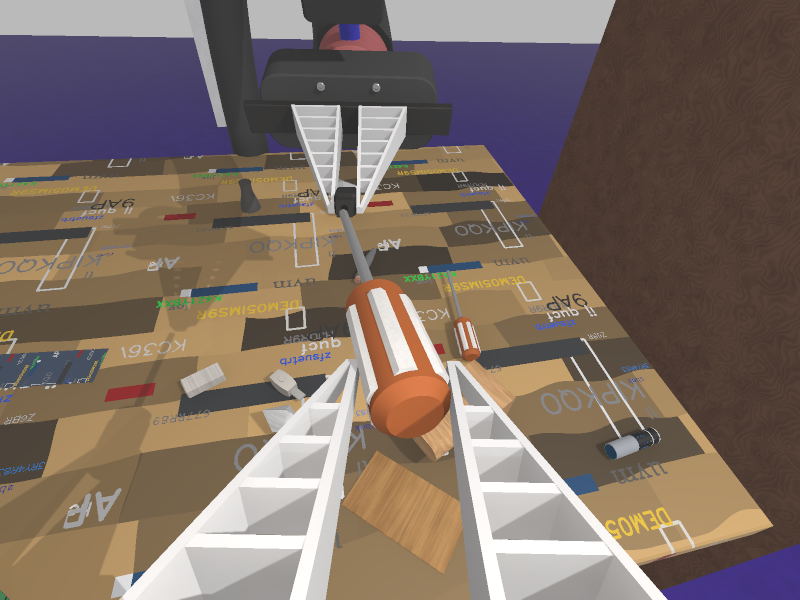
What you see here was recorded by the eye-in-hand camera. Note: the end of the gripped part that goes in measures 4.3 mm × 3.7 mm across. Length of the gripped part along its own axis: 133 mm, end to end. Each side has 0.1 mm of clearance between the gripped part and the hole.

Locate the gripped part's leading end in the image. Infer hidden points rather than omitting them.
[343, 212]
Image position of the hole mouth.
[344, 208]
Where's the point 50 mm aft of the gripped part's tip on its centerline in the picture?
[358, 256]
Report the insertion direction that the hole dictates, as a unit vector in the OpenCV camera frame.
[-0.06, -0.47, 0.88]
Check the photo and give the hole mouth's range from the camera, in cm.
21.3 cm
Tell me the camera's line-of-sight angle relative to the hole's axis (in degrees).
16°
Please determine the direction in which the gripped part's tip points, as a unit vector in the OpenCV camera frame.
[-0.25, -0.52, 0.82]
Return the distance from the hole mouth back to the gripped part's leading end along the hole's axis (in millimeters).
7 mm
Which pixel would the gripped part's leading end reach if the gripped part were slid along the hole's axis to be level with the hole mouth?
[344, 208]
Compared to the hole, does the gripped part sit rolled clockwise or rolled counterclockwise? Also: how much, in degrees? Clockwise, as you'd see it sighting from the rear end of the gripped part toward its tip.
Hard to tell from this view: probably between 6° clockwise and 23° counterclockwise. I'd look again from closer, or from another side.
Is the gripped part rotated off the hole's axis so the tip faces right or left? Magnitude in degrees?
left, 12°
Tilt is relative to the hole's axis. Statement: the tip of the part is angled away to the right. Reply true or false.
false
